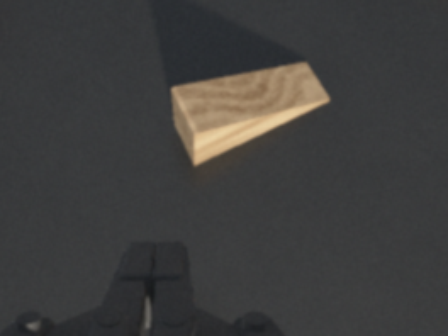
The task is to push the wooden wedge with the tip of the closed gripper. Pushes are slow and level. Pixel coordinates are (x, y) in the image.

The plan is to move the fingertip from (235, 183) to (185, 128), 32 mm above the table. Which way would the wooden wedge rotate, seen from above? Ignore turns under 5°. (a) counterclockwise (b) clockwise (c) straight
b
